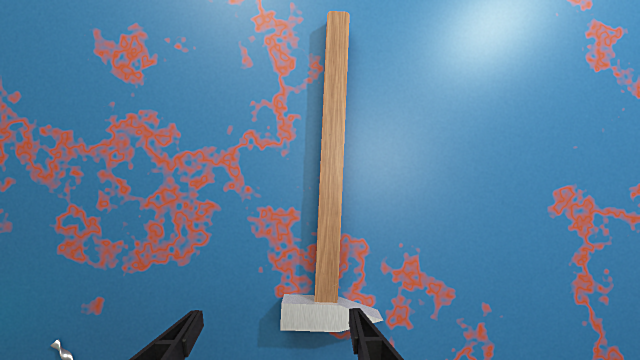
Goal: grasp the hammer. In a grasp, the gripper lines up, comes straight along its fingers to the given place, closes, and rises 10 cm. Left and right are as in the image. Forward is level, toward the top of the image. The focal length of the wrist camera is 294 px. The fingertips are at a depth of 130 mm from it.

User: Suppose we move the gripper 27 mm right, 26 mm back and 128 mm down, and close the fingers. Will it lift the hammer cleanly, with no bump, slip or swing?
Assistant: Yes.

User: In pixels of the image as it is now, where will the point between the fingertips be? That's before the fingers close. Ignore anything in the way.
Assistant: (325, 284)

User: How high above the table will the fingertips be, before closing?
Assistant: 9 mm

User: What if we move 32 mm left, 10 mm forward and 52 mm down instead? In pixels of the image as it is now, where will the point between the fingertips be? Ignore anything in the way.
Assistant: (235, 264)

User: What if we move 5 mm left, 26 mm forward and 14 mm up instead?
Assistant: (260, 266)

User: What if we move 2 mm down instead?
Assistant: (277, 315)

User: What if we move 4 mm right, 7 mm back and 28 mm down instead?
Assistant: (290, 307)

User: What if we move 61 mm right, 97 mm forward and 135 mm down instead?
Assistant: (362, 146)
